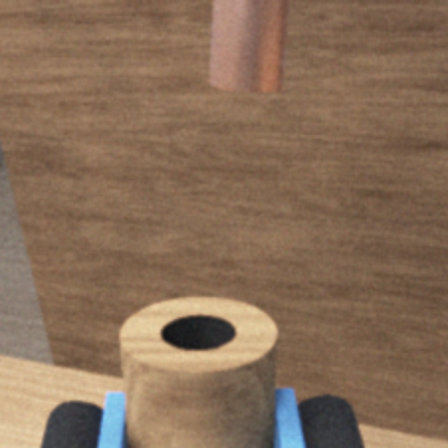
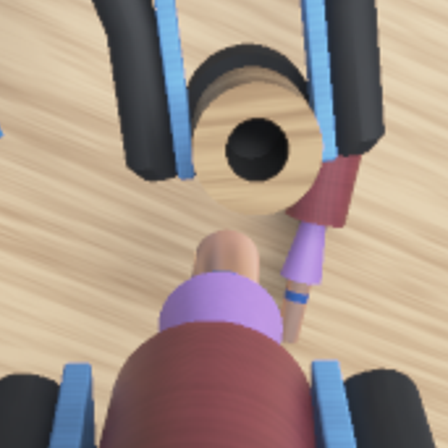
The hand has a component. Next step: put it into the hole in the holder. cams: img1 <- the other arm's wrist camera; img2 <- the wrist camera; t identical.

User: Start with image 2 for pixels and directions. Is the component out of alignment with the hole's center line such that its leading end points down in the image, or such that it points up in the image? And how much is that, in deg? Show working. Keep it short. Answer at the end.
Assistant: Leading end at (226, 259)
30 mm back along its center line: (214, 390)
If it were straight, that would be at (234, 343)
The difference has a component of 48.5 px down in the image
At about 11.43 px/mm, that's 48.5 / 11.43 = 4.2 mm
Its rear end leans asin(4.2 / 30) = 8° that way, so its leading end points up in the image
Final answer: up, 8°
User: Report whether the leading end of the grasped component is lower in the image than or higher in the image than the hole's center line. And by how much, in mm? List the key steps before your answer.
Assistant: Leading end at (226, 259), hole at (257, 150)
Gap along the axis ≈ 21.0 mm
Pushed straight in, it lands at (223, 218)
Its miss has a component of 67.9 px down in the image
Scale that way ≈ 8.56 px/mm
Offset = 67.9 / 8.56 = 7.9 mm
Final answer: lower, 7.9 mm
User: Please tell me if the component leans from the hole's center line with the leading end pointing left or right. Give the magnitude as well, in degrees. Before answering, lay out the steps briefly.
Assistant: Leading end at (226, 259)
30 mm back along its center line: (214, 390)
If it were straight, that would be at (234, 343)
The difference has a component of 19.9 px left
At about 12.0 px/mm, that's 19.9 / 12.0 = 1.7 mm
Its rear end leans asin(1.7 / 30) = 3° that way, so its leading end points right
Final answer: right, 3°
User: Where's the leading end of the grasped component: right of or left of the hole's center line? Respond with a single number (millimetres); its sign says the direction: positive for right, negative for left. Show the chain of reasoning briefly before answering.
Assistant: Leading end at (226, 259), hole at (257, 150)
Gap along the axis ≈ 21.0 mm
Pushed straight in, it lands at (223, 218)
Its miss has a component of 33.3 px left
Scale that way ≈ 8.55 px/mm
Offset = 33.3 / 8.55 = 3.9 mm
Final answer: -3.9
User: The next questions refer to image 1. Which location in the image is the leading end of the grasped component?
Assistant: (246, 87)
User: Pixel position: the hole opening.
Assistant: (198, 332)
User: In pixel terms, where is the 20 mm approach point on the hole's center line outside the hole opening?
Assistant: (193, 124)
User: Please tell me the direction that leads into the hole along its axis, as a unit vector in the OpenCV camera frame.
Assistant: [0.03, 0.81, 0.58]
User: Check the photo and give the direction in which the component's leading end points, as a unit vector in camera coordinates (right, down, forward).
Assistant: [-0.04, 0.88, 0.47]
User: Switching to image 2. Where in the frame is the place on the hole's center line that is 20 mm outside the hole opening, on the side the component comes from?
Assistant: (265, 181)
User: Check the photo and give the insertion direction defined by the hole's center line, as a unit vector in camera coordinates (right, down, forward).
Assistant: [0.01, -0.35, 0.93]
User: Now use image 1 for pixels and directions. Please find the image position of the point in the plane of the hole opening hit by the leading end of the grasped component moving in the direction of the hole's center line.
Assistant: (245, 297)
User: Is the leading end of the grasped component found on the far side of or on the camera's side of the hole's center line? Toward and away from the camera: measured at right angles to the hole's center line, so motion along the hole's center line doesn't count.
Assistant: far side
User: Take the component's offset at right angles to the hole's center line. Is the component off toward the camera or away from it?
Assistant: away
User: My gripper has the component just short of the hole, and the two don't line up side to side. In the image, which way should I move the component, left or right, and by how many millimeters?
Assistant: Left, 4.7 mm
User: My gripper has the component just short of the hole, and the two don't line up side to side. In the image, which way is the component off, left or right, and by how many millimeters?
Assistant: Right, 4.7 mm
